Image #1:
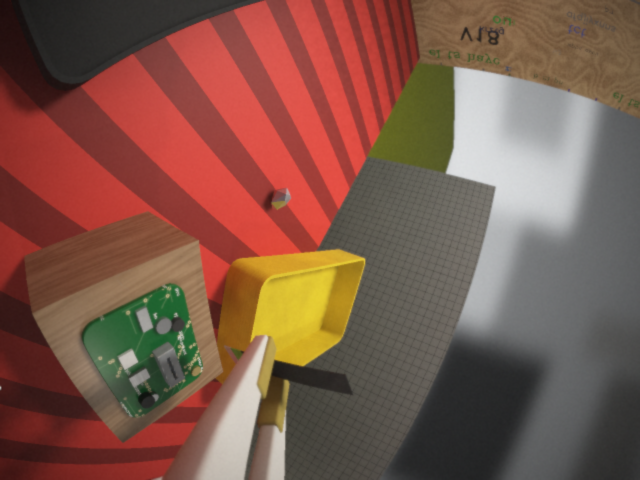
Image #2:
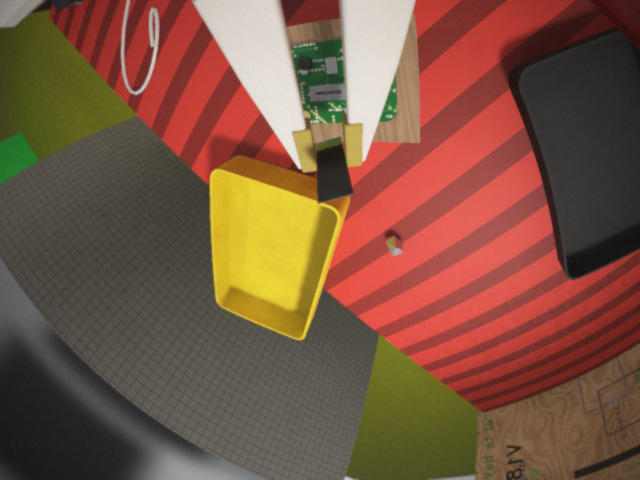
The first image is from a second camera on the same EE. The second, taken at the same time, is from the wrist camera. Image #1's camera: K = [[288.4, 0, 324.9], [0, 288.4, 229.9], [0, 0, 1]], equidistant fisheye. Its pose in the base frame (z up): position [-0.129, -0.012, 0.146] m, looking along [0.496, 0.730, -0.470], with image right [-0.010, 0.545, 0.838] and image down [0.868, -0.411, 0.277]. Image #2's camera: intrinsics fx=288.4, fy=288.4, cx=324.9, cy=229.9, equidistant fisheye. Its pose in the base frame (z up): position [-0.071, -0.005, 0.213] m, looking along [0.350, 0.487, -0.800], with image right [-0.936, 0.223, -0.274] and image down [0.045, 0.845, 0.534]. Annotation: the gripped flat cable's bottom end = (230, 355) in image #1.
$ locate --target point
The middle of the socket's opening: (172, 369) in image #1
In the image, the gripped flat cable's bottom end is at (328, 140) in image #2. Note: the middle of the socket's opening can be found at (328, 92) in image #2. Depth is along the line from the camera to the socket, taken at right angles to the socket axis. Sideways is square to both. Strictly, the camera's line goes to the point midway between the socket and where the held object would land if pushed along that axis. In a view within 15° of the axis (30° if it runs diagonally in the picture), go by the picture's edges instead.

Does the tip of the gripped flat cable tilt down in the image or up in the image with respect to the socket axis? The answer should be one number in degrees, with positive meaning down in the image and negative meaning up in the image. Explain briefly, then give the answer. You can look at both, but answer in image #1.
Tip at (230, 355)
50 mm back along its center line: (333, 382)
If it were straight, that would be at (326, 418)
The difference has a component of 30.3 px up in the image
At about 2.67 px/mm, that's 30.3 / 2.67 = 11.3 mm
Its rear end leans asin(11.3 / 50) = 13° that way, so its tip points down in the image
Final answer: 13

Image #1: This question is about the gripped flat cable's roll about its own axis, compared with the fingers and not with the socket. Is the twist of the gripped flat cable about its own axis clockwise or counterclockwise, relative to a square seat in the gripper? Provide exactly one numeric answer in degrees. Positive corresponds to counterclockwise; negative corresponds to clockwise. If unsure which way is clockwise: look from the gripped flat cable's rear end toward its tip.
10

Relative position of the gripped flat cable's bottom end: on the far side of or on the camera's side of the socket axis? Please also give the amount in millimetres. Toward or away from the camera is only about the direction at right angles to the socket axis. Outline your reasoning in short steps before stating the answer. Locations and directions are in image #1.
Image #1: tip at (230, 355), socket at (172, 369)
Image #2: tip at (328, 140), socket at (328, 92)
Let g be the gap along the axis, d the offset away from image #1's camera, and s the offset downward in image #1
s ≈ -22.6 mm
In image #1 it looks 13.5 mm out along the axis: 0.77 g + 0.64 d + 0.07 s = 13.5
In image #2 it looks 9.0 mm out along the axis: 0.29 g + 0.96 d + 0.08 s = 9.0
Solving: g = 13.7 mm, d = 7.1 mm
Final answer: far side, 7.1 mm

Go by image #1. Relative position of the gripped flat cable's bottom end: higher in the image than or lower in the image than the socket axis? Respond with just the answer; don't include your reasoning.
higher

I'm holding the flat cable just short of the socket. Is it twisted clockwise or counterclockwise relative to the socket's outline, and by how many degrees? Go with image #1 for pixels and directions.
Counterclockwise, 10 degrees.

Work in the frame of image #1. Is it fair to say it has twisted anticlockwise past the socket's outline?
Yes
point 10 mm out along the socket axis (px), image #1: (185, 382)
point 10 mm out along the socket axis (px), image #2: (322, 94)
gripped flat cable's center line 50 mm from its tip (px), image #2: (334, 190)
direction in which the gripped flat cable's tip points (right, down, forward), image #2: [-0.03, -0.63, 0.77]
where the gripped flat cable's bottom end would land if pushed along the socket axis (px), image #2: (334, 134)
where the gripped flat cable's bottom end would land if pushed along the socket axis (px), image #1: (211, 340)

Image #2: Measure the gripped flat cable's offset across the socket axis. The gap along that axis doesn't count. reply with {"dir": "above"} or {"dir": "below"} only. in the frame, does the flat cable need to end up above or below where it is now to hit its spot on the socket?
{"dir": "above"}

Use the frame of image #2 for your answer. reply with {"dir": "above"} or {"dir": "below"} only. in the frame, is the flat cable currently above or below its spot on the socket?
{"dir": "below"}
